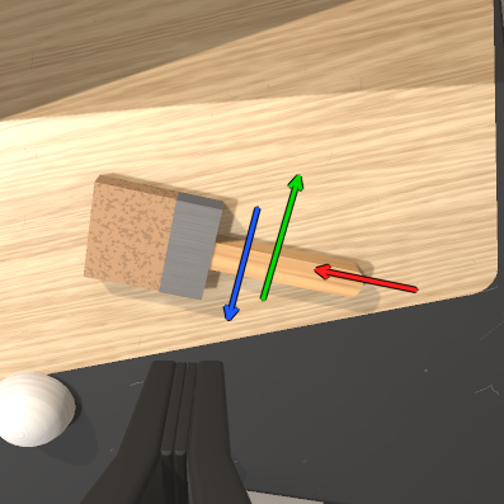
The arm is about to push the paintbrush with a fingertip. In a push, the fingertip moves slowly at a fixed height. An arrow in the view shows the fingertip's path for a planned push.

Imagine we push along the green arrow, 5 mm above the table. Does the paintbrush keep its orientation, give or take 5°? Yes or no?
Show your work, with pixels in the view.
The push goes from (263, 298) to (298, 177).
In the view, it goes mostly up.
The center of mass is at (198, 248).
The push's line passes right of the center of mass.
Pushing up, right of the center of mass, turns it counterclockwise.
Answer: No
